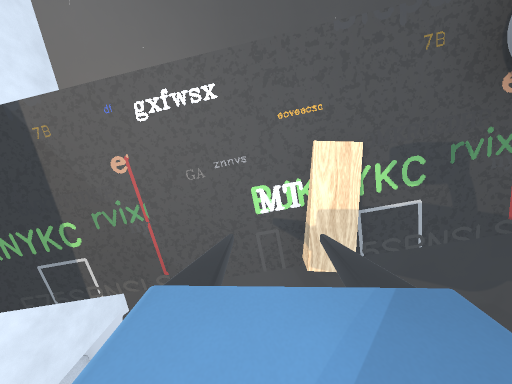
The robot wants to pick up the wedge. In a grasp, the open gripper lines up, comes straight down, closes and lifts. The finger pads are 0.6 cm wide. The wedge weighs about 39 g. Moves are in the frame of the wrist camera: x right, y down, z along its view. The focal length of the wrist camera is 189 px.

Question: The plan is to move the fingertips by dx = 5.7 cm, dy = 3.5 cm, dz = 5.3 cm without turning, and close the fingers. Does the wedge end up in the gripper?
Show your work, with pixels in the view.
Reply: Open fingertips: (295, 258) and (358, 259)
Their height above the table: 0.5 cm
Way in: clear.
The fingers overlap it by 1.7 cm from their tips.
Width at the pads: 4.2 cm
Once gripped, the pads press on it head-on.
Weight: about 39 g
Center of mass: (330, 221), 4.3 cm horizontally from the middle of where it's gripped
The pads can hold that.
Answer: Yes

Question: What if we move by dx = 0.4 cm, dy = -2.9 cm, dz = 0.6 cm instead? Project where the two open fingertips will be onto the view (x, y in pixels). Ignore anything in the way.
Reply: (240, 198) and (322, 197)

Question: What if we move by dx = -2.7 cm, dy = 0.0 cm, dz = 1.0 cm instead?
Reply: (201, 234) and (281, 234)
